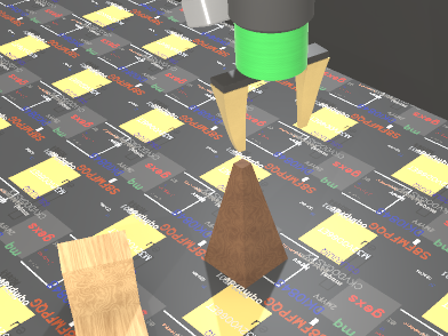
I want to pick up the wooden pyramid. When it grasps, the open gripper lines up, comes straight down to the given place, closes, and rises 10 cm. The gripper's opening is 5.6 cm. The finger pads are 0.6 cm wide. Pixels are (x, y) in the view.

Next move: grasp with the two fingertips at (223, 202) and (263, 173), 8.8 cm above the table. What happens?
It's held firmly, and lifts cleanly.
